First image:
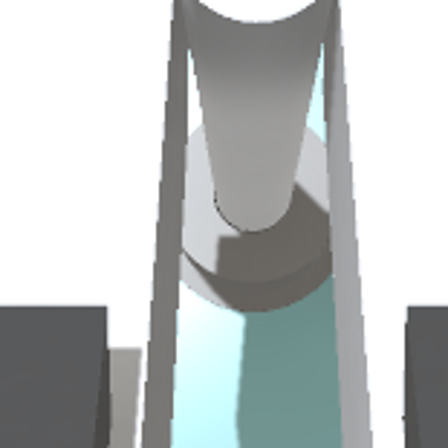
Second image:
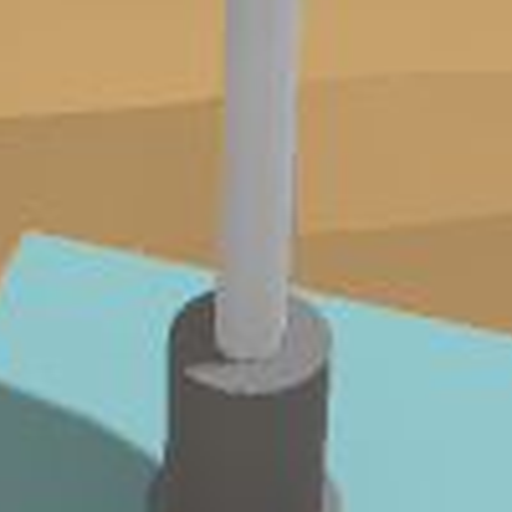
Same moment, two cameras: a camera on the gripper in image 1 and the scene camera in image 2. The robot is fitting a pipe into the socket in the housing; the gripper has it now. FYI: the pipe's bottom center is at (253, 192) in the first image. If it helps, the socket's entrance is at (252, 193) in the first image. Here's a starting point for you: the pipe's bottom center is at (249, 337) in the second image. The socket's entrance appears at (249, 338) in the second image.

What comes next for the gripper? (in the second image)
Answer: It's lined up and straight, so guide it straight in.

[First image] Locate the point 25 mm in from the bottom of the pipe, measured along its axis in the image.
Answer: (253, 168)

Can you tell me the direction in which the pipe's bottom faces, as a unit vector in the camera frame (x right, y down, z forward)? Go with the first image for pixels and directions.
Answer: [0.01, 0.18, 0.98]

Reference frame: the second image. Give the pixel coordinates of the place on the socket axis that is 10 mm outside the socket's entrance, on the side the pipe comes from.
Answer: (252, 265)

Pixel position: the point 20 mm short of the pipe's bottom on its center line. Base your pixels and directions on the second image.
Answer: (255, 189)

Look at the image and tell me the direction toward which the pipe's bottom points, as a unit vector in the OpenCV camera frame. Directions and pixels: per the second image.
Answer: [-0.01, 0.68, 0.73]

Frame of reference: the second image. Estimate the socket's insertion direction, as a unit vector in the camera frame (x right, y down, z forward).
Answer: [-0.01, 0.68, 0.73]

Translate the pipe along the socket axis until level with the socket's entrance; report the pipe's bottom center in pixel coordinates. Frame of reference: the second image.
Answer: (249, 339)

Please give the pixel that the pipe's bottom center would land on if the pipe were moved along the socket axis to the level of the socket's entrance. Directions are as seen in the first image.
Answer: (253, 193)

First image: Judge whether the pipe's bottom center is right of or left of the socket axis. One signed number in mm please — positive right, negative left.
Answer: 0.1
